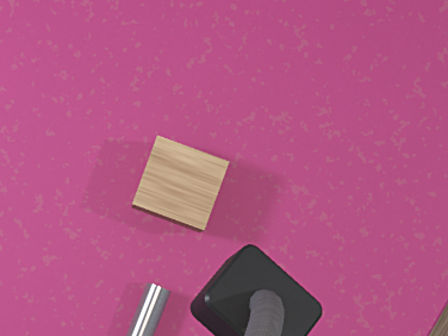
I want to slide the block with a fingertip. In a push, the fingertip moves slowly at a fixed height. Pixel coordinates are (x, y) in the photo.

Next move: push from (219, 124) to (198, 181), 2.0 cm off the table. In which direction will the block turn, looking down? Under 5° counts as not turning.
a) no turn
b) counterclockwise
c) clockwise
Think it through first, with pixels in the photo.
In the photo, it goes mostly down.
The center of mass is at (179, 185).
The push's line passes right of the center of mass.
Pushing down, right of the center of mass, turns it clockwise.
Answer: c
